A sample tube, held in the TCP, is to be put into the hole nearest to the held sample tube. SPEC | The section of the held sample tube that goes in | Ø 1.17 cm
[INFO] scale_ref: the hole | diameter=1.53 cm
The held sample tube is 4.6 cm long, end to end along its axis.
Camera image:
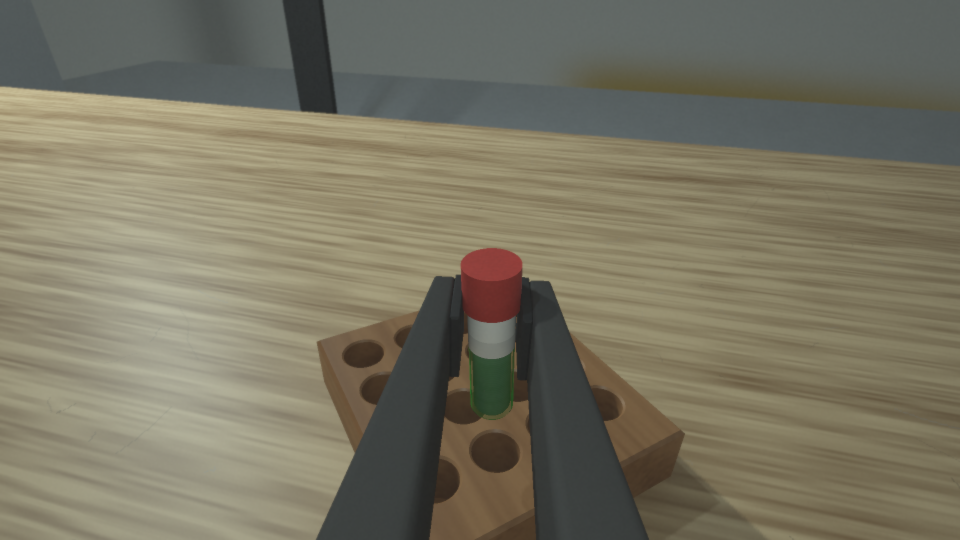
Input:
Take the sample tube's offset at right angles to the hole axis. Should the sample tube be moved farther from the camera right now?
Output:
Yes
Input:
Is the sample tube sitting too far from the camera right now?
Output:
No
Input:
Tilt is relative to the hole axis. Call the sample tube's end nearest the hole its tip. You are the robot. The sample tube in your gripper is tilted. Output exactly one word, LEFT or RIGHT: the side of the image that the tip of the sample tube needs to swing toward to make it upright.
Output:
LEFT
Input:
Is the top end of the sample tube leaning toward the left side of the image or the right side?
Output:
Left side
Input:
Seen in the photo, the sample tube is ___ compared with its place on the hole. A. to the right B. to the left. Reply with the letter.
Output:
B
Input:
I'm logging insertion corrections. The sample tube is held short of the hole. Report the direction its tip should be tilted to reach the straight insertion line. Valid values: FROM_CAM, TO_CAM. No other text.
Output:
TO_CAM
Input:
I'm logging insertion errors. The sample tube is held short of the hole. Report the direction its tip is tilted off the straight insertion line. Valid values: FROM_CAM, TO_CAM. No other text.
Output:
FROM_CAM
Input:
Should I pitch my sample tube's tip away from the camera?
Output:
No.
